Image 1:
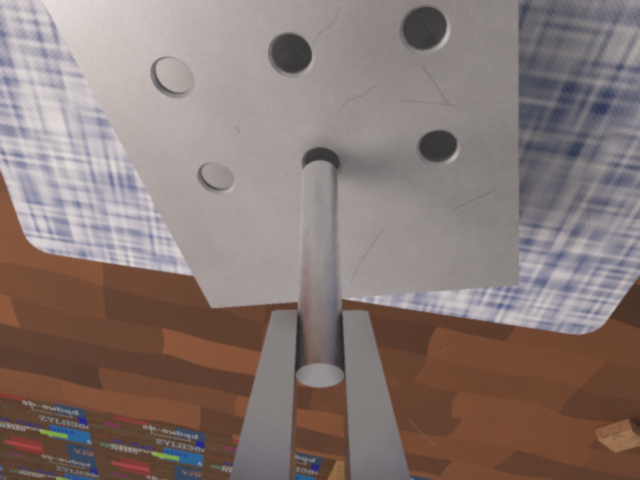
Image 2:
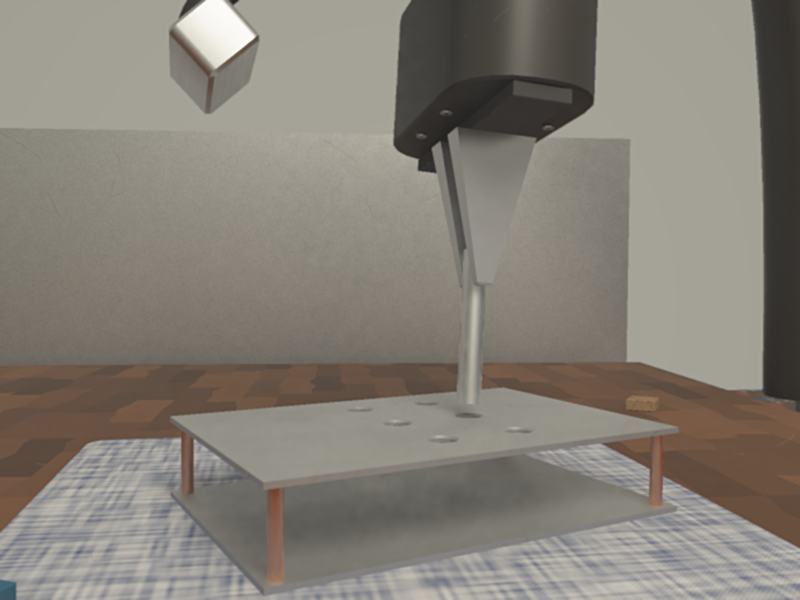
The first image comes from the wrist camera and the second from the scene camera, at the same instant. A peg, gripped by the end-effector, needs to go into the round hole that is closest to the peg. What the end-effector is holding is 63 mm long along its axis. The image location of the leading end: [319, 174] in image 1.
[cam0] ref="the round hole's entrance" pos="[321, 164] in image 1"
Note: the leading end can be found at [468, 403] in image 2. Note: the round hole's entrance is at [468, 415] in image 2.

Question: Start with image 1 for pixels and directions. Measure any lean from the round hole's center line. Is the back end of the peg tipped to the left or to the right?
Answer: right
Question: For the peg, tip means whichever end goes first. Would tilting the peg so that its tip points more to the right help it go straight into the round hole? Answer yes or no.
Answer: yes
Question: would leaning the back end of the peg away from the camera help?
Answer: no
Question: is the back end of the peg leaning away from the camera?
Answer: yes
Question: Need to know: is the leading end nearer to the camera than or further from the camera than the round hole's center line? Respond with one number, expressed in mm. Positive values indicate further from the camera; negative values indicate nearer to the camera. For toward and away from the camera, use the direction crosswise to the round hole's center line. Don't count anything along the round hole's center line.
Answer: 0.0
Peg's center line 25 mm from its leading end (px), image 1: [319, 239]
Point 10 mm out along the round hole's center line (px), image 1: [317, 184]
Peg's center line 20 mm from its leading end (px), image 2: [470, 354]
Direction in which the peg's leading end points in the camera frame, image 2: [-0.06, 0.99, -0.09]
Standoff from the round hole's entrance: 4.9 mm
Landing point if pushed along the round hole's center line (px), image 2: [468, 415]
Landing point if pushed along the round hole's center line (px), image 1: [321, 164]
